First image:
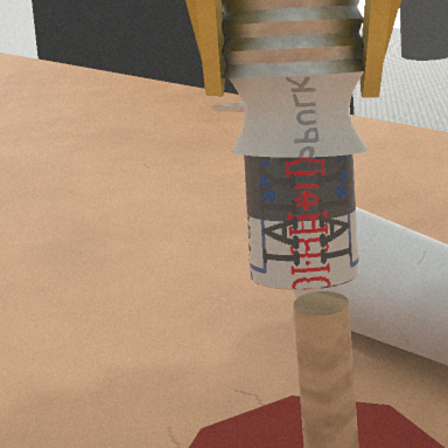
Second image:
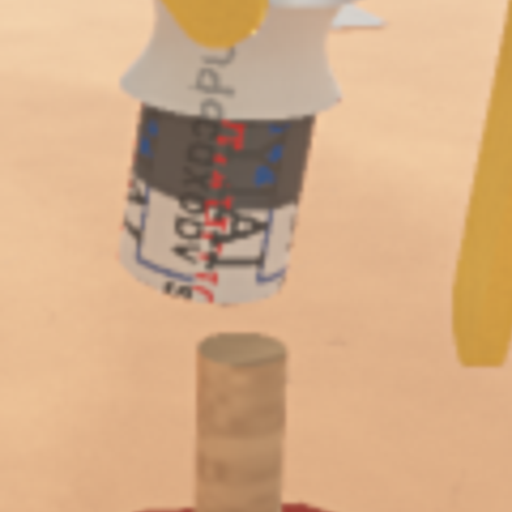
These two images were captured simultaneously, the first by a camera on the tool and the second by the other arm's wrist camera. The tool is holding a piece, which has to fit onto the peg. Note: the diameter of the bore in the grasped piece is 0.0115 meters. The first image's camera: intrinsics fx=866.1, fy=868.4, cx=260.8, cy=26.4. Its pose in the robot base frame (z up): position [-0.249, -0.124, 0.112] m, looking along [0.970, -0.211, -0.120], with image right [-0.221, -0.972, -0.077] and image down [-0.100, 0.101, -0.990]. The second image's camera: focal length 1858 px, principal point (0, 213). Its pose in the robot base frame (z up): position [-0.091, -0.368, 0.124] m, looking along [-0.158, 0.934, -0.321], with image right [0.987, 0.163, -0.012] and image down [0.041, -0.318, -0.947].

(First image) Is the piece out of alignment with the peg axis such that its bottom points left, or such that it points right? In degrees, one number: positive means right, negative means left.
-1

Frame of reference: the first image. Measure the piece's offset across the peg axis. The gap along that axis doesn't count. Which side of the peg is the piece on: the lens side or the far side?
the lens side

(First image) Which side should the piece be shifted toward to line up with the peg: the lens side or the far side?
the far side

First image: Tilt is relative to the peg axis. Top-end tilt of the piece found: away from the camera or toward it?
The top end is tilted 8° away from the camera.

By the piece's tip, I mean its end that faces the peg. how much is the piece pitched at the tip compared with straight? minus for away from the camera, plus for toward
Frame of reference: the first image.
+8°
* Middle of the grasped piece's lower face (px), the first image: (304, 274)
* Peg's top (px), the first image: (320, 303)
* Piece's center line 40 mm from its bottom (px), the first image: (293, 55)
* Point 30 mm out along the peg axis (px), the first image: (309, 149)
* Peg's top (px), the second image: (242, 348)
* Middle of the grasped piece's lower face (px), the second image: (200, 267)
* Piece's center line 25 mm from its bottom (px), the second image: (234, 69)
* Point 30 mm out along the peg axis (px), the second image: (250, 102)
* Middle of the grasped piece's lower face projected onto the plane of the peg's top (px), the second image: (199, 333)
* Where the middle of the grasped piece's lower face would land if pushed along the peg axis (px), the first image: (307, 318)
